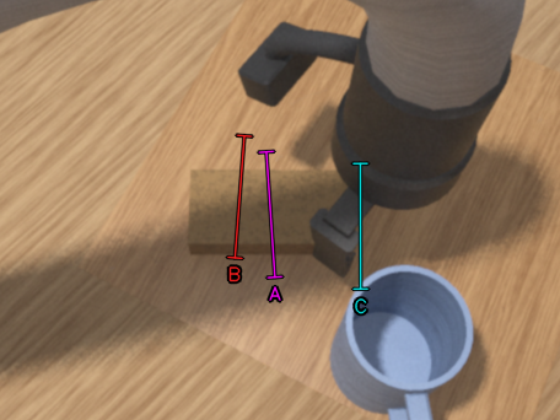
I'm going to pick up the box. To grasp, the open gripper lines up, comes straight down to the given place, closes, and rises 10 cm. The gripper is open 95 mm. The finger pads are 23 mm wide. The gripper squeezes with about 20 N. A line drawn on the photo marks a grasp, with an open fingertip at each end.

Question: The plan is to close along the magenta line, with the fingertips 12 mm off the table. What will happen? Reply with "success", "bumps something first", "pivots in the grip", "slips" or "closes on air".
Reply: success
